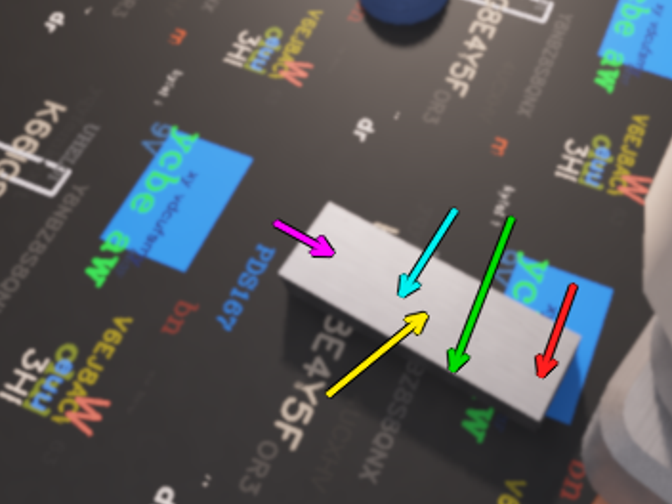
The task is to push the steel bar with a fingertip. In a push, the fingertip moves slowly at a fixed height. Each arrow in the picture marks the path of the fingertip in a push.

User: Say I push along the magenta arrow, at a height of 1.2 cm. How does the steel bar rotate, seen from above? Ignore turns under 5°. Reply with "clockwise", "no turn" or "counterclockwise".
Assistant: no turn
